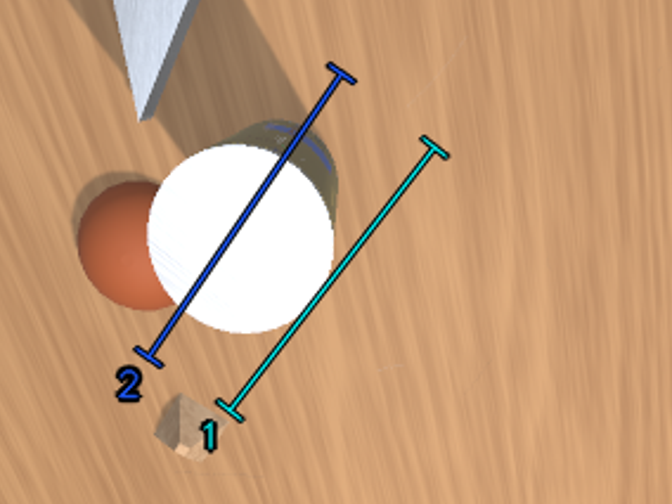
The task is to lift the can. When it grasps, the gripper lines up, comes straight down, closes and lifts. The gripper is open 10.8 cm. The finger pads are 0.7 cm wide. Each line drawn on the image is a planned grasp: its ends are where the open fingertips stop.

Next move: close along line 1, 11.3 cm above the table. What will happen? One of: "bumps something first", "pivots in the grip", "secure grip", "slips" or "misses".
slips
